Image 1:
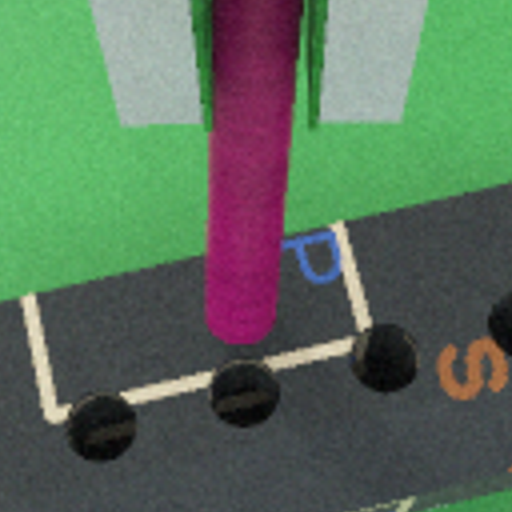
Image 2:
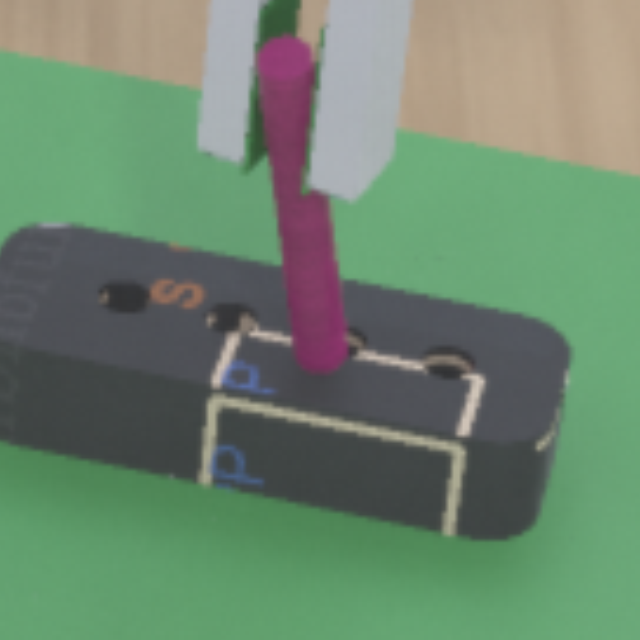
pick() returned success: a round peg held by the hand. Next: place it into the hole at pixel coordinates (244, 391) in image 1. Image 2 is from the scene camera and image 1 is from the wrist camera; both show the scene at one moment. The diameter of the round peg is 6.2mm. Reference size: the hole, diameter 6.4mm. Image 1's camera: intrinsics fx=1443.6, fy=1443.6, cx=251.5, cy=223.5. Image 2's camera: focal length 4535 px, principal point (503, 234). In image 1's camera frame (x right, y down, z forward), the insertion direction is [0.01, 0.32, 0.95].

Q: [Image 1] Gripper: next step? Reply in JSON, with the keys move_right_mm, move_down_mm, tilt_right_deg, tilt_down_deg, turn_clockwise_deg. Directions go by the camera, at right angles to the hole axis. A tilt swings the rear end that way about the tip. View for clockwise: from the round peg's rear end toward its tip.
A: {"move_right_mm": 0.3, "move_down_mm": 6.4, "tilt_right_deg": -3, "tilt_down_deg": 17, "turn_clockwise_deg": 0}
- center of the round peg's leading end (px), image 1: (240, 314)
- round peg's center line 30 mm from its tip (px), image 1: (252, 90)
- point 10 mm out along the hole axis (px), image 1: (242, 366)
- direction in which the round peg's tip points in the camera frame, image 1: [-0.04, 0.59, 0.81]
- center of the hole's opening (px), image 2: (340, 340)
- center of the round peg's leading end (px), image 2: (321, 351)
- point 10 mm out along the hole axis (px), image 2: (348, 270)
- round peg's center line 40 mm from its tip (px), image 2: (292, 119)
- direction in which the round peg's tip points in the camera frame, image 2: [0.05, 0.65, 0.76]
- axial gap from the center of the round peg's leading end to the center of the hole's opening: 3 mm
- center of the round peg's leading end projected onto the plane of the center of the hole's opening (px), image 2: (319, 369)
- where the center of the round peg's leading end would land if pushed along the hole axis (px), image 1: (240, 322)

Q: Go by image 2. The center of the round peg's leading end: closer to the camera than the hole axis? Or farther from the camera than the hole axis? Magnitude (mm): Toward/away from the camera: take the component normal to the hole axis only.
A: closer, 6 mm

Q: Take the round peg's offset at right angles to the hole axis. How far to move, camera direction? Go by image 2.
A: 6 mm away from the camera.

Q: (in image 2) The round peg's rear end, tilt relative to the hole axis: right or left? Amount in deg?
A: left, 9°

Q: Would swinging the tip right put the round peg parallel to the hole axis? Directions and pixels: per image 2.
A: no
